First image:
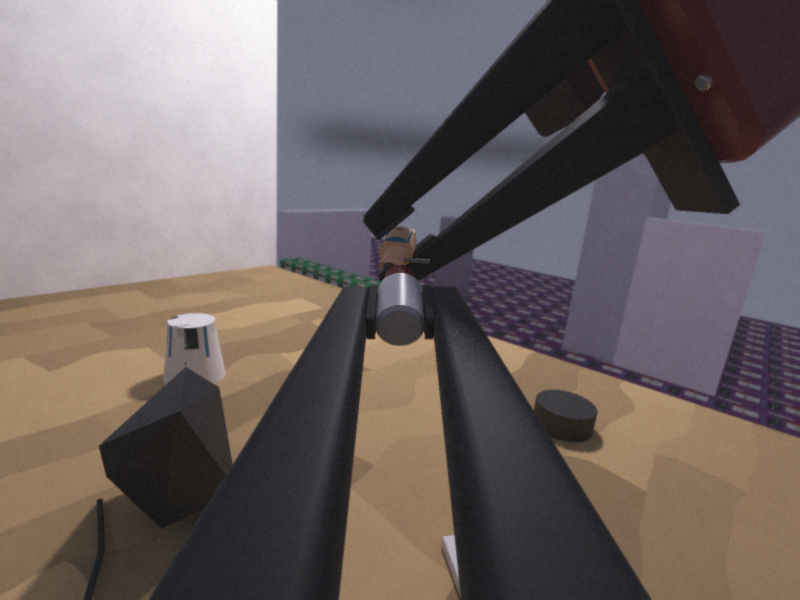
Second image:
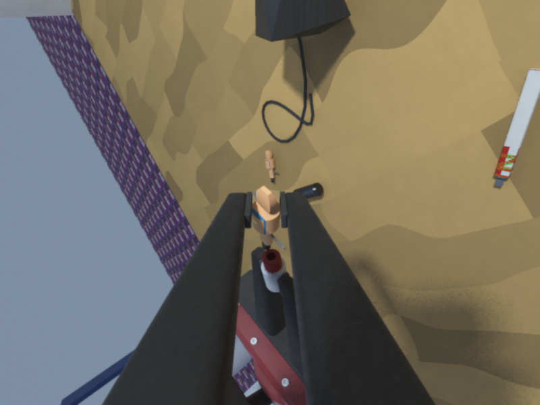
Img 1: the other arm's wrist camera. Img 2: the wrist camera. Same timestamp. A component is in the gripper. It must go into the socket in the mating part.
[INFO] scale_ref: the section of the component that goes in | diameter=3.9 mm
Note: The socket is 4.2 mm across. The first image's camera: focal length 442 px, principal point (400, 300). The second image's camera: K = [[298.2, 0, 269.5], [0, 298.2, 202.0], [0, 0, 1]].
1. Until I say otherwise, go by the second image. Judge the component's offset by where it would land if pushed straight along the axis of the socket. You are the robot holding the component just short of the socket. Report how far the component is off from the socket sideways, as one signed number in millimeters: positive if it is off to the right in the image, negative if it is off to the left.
-0.9 mm

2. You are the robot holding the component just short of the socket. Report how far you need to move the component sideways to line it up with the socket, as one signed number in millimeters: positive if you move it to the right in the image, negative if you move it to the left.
+0.9 mm

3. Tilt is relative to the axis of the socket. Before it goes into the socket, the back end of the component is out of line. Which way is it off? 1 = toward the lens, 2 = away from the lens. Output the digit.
1

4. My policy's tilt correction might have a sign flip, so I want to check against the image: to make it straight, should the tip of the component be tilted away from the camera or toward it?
The tip should be tilted toward the camera.

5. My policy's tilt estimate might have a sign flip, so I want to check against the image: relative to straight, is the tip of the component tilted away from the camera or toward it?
The tip is tilted away from the camera.

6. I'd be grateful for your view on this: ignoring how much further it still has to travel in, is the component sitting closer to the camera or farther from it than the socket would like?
farther

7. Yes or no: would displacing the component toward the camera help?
Yes

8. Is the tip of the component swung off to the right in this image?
No.
